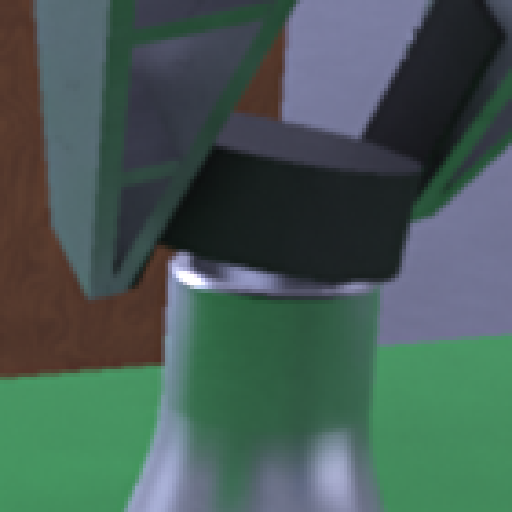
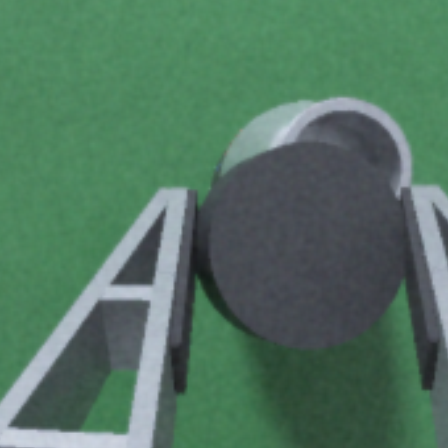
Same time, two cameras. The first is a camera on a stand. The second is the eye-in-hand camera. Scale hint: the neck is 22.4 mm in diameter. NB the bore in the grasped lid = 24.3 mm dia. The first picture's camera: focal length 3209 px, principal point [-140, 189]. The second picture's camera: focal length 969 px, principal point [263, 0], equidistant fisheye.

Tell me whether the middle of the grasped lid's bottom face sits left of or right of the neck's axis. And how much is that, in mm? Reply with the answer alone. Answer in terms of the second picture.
left, 10.2 mm
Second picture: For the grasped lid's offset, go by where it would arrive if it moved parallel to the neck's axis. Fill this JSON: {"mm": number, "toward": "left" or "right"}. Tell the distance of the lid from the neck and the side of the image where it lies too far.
{"mm": 10.2, "toward": "left"}
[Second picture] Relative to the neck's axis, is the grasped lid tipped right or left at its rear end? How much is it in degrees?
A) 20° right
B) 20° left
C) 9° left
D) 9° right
D
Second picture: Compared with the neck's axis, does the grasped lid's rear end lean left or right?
right
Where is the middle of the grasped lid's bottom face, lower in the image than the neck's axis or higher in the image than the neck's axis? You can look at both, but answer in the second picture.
lower
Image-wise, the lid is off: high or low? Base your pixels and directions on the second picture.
Low
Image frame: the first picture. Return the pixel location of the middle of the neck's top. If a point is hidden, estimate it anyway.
[275, 267]
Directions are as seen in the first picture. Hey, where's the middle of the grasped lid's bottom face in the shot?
[256, 246]
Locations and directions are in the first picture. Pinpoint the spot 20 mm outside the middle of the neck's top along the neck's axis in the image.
[288, 83]
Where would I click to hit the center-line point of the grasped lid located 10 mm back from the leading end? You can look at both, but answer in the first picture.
[276, 150]
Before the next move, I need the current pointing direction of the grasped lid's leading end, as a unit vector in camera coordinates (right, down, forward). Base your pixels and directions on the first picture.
[-0.18, 0.97, 0.17]
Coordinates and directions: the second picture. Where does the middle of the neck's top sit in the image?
[345, 167]
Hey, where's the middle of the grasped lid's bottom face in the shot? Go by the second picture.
[287, 246]
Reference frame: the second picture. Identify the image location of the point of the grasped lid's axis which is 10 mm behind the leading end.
[309, 245]
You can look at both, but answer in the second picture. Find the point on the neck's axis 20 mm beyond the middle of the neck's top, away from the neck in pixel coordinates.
[375, 153]
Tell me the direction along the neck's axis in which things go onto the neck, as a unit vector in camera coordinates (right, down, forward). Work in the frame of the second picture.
[-0.12, 0.26, 0.96]
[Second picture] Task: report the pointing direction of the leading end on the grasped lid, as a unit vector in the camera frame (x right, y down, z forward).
[-0.28, 0.26, 0.93]
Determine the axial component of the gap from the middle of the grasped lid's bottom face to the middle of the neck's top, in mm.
6.3 mm
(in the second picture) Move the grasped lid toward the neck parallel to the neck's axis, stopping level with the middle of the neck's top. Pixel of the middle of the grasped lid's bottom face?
[281, 246]
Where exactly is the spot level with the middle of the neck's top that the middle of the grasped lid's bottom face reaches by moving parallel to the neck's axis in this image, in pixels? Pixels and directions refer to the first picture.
[252, 306]
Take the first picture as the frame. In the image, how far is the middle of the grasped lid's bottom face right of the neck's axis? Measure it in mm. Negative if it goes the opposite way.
-2.1
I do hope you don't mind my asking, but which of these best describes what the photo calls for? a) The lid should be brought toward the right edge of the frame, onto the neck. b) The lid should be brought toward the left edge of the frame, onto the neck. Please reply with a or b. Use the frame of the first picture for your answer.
a
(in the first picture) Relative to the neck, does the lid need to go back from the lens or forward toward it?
Back from the lens, 16.0 mm.
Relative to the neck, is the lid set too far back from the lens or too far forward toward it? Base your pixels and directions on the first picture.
Too far forward toward the lens, 16.0 mm.
